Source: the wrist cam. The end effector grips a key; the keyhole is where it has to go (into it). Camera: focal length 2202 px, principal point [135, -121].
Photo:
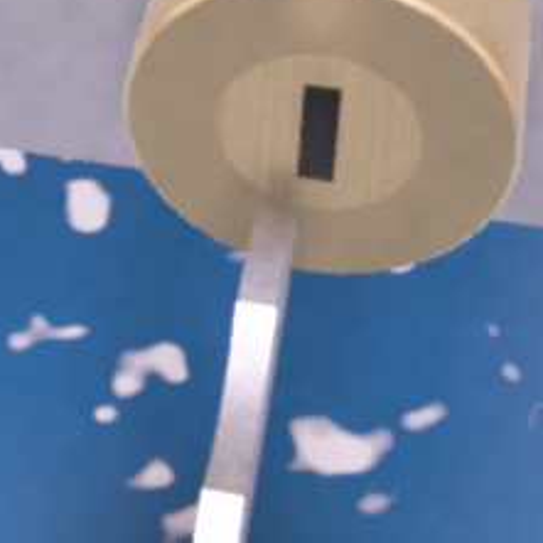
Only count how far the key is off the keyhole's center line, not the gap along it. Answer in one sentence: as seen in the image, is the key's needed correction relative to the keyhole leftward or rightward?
Its needed correction is rightward.
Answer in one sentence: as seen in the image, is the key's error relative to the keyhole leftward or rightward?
Its error is leftward.
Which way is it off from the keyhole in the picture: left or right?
Left
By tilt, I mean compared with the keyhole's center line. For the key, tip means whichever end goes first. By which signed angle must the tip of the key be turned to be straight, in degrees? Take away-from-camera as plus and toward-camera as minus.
+11°
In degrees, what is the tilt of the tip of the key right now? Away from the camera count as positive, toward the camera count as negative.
-11°
